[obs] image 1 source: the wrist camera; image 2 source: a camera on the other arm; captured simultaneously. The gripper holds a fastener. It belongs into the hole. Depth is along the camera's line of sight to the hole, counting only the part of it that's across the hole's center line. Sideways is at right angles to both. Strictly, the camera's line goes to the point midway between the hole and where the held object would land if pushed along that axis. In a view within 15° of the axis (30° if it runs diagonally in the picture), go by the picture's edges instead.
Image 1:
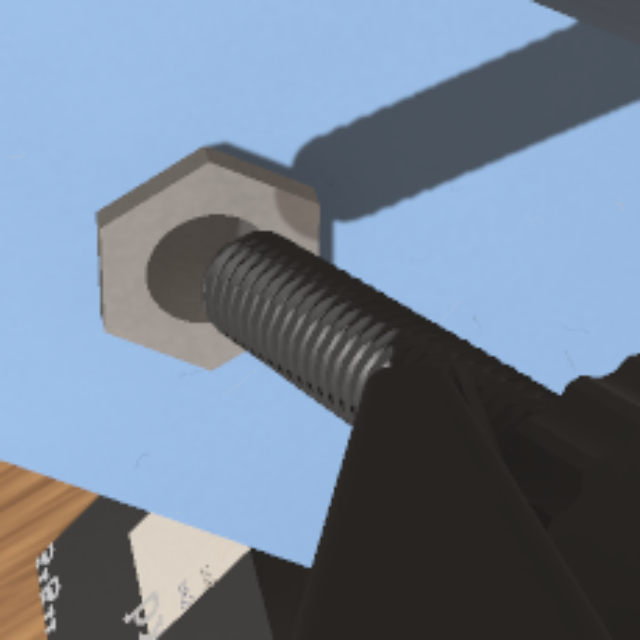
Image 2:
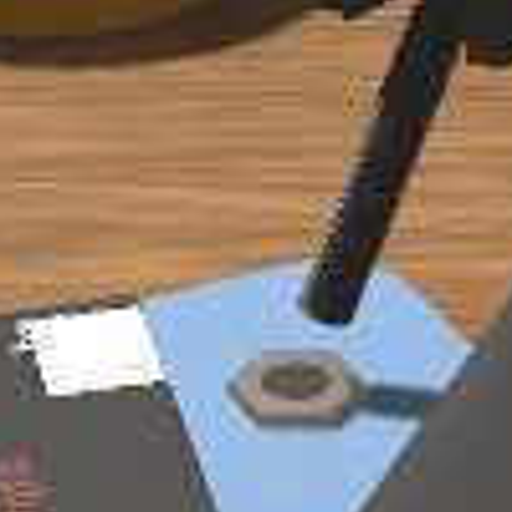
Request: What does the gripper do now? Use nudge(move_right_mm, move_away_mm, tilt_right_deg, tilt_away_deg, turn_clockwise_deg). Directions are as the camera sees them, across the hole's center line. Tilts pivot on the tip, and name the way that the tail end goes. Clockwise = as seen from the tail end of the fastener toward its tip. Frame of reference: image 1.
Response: nudge(-2.5, 3.6, -17, 12, 0)
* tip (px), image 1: (252, 285)
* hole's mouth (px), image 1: (210, 269)
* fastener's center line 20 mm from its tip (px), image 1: (380, 367)
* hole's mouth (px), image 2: (296, 381)
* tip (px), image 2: (324, 312)
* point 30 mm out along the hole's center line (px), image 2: (292, 177)
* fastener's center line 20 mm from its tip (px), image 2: (377, 178)
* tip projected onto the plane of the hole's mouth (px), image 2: (325, 370)
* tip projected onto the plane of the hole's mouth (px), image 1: (232, 218)

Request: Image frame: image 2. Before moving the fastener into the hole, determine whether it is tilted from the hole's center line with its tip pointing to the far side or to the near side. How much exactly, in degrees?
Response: near side, 4.7°

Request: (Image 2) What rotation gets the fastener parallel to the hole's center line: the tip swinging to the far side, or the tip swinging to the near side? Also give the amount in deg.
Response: far side, 4.7°
